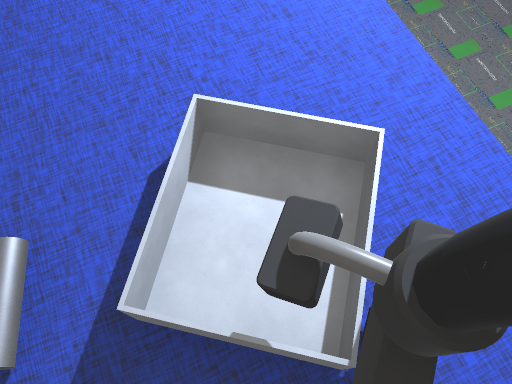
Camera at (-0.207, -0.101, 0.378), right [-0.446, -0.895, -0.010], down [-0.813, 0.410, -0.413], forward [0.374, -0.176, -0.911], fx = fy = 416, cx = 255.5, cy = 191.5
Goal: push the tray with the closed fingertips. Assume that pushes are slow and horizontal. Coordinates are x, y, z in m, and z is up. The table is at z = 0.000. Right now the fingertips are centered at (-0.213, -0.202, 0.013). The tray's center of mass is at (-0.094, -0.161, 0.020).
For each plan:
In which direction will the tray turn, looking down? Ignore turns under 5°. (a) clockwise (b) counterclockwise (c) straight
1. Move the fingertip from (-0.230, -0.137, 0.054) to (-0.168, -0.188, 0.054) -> b
